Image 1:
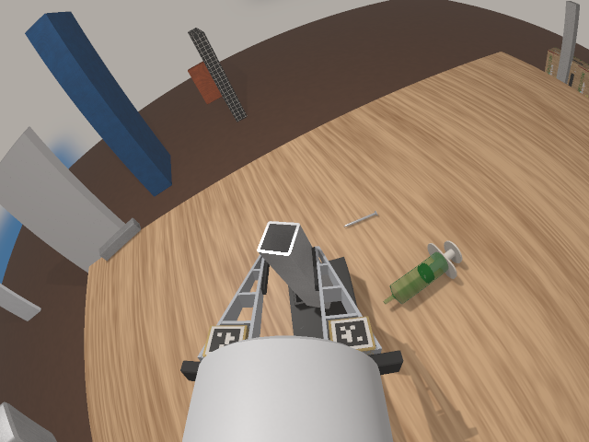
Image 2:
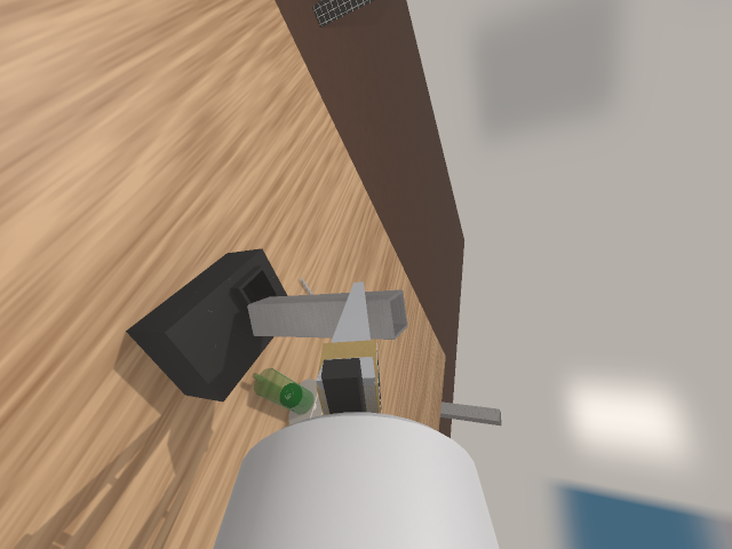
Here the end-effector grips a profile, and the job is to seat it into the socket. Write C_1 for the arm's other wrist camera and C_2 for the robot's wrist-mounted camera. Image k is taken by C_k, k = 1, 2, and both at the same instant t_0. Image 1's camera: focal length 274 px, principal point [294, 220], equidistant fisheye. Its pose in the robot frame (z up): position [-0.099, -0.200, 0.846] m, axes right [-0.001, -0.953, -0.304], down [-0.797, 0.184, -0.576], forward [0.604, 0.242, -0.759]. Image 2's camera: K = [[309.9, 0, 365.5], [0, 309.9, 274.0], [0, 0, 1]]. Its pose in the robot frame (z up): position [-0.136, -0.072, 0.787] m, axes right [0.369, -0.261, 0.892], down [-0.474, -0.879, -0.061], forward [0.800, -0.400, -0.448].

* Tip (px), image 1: [320, 295]
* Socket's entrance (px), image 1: [306, 288]
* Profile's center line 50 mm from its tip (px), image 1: [301, 270]
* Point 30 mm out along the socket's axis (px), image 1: [296, 274]
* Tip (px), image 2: [262, 315]
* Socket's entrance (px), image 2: [260, 292]
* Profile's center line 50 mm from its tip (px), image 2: [328, 314]
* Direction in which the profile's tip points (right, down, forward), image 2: [-0.88, 0.07, 0.46]
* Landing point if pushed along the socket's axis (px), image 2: [259, 315]
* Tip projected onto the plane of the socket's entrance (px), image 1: [321, 297]
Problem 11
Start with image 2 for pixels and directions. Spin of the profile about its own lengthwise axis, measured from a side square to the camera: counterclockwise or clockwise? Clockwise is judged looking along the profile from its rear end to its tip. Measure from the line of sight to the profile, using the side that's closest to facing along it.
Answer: Counterclockwise
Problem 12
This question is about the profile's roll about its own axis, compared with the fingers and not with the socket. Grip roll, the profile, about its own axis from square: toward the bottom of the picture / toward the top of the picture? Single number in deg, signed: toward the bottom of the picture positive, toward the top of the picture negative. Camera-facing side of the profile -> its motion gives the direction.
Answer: -20
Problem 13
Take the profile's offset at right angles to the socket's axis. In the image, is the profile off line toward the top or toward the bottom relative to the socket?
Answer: Toward the bottom
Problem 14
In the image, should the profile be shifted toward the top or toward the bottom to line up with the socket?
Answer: Toward the top
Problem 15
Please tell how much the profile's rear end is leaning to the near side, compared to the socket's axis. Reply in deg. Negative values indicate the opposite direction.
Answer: 1
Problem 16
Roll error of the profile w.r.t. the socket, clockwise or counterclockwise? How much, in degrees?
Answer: Clockwise, 24°
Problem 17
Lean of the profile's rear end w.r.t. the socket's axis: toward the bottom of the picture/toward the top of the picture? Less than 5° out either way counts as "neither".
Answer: neither
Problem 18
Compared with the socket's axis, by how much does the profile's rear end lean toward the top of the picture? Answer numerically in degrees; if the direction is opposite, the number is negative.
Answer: 1
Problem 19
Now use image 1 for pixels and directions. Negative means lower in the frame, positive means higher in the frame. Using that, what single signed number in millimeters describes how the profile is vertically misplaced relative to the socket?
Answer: -9.0 mm
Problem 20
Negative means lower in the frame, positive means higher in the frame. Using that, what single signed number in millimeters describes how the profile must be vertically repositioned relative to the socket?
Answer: +9.0 mm
